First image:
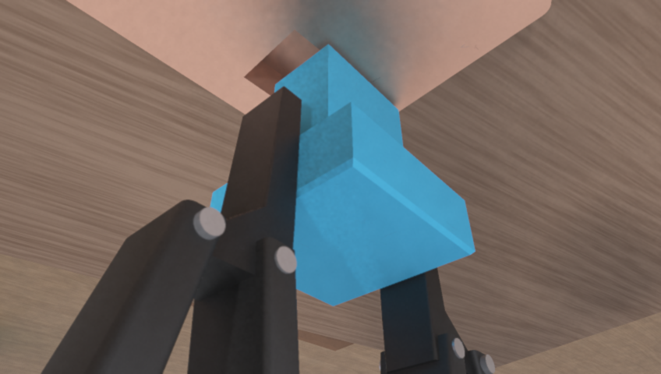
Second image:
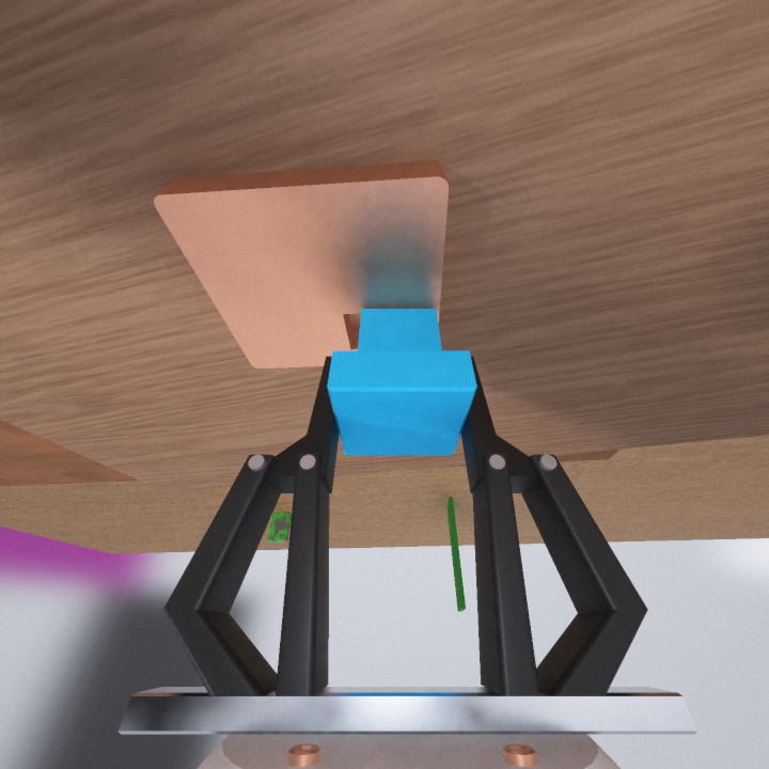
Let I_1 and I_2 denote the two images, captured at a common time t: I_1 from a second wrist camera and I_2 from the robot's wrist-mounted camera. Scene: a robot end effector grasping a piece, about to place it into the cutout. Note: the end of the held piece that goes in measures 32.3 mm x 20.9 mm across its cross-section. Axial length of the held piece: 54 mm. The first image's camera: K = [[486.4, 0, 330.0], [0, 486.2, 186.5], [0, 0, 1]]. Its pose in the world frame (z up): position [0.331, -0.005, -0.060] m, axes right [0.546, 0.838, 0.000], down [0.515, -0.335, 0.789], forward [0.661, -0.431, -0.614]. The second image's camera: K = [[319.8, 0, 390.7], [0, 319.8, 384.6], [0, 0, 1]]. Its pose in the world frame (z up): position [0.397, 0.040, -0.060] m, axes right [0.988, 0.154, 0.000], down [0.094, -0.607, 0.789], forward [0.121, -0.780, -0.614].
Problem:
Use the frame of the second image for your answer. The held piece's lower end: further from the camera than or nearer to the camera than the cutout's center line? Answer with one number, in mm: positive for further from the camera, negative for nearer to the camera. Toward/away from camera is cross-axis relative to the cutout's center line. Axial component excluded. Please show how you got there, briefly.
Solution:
The second image: tip at (398, 325), cutout at (382, 331)
The first image: tip at (338, 94), cutout at (312, 87)
Let g be the gap along the axis, d the offset away from the second image's camera, and s the offset to the right in the second image
s ≈ 7.3 mm
In the second image it looks -3.1 mm out along the axis: 0.68 g + 0.74 d - 0.03 s = -3.1
In the first image it looks 8.0 mm across the axis (right is positive): -0.71 d + 0.71 s = 8.0
Solving: g = 0.1 mm, d = -4.0 mm
So: -4.0

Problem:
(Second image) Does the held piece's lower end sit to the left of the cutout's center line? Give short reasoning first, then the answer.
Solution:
Tip at (398, 325), cutout at (382, 331)
Gap along the axis ≈ 0.1 mm
Pushed straight in, it lands at (398, 324)
Its miss has a component of 15.6 px to the right
Scale that way ≈ 2.15 px/mm
Offset = 15.6 / 2.15 = 7.3 mm
So: No

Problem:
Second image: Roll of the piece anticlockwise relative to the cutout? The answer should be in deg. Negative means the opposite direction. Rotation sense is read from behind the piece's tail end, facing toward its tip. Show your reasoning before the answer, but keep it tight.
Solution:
Across its tip, its midline runs from (365, 325) to (430, 325)
Matched to the cutout, that would run from (366, 326) to (431, 323)
So it's rolled about 3° clockwise
So: -3

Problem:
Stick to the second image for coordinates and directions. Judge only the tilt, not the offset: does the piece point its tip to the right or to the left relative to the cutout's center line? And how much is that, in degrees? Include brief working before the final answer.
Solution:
Tip at (398, 325)
50 mm back along its center line: (400, 417)
If it were straight, that would be at (400, 417)
The difference has a component of 0.0 px to the right
At about 2.75 px/mm, that's 0.0 / 2.75 = 0.0 mm
Its tail end leans asin(0.0 / 50) = 0° that way
So: 0°
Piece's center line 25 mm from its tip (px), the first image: (339, 157)
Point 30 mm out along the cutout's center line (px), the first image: (309, 164)
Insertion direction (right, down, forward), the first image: [0.00, -0.79, 0.61]
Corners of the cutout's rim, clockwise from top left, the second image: (342, 314), (419, 310), (418, 346), (350, 349)
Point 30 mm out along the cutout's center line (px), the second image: (381, 381)
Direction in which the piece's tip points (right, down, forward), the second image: [0.00, -0.79, 0.61]
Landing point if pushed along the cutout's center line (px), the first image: (338, 94)

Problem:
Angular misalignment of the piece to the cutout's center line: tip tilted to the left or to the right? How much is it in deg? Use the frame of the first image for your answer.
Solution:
0°
